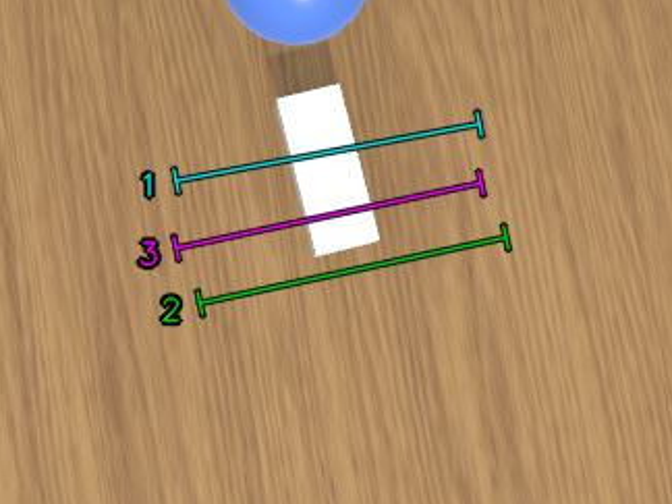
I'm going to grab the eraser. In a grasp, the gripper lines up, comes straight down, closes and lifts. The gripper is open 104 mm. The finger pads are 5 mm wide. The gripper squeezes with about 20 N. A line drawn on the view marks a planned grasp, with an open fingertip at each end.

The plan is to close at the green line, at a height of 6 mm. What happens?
The fingers miss it, and close on air.
